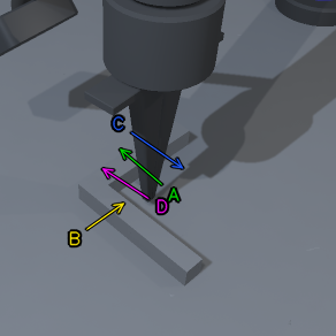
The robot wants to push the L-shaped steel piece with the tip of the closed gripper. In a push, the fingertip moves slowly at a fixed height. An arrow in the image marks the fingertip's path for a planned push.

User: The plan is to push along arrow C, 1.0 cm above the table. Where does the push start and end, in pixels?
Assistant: From (131, 132) to (182, 167)

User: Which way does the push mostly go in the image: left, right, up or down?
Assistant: right

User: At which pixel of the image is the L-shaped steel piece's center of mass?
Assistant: (139, 193)

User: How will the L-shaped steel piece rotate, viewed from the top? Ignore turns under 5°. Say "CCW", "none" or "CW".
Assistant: CW
